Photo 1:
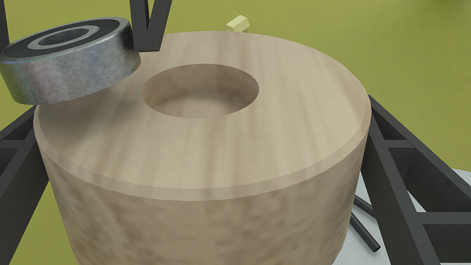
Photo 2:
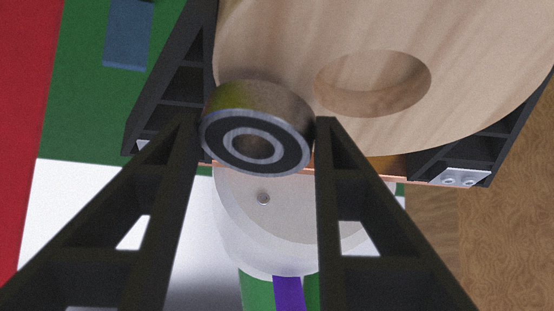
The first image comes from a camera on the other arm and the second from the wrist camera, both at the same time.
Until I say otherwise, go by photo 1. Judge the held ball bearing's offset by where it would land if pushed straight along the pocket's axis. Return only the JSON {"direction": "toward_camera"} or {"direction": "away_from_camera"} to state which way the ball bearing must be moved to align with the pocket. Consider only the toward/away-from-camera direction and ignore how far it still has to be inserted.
{"direction": "away_from_camera"}
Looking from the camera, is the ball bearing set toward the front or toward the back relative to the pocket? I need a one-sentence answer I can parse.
It is set toward the front.
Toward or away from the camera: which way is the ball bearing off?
Toward the camera
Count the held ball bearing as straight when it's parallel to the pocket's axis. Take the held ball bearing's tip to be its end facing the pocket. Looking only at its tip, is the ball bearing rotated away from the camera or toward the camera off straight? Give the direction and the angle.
Toward the camera, 6°
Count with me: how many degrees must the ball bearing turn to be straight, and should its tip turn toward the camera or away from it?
6 degrees, away from the camera.
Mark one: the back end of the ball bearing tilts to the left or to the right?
left
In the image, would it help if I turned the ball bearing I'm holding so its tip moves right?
No
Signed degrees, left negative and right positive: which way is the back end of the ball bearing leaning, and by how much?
-9°
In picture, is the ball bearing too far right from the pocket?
No
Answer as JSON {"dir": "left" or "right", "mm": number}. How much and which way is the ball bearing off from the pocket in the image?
{"dir": "left", "mm": 25.2}
